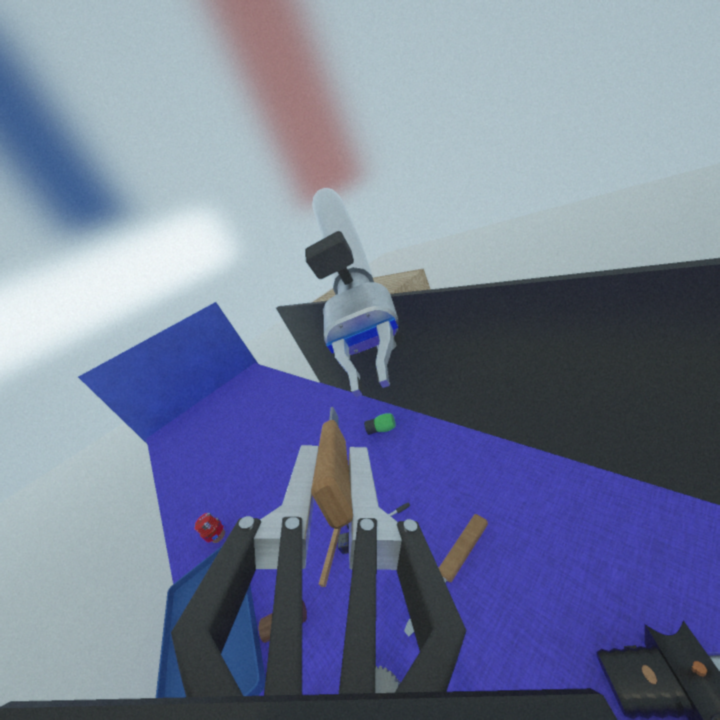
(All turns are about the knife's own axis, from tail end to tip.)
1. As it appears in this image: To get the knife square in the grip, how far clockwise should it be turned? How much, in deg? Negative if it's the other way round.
+31
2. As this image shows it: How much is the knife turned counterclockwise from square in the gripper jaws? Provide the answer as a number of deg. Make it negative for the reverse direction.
+31
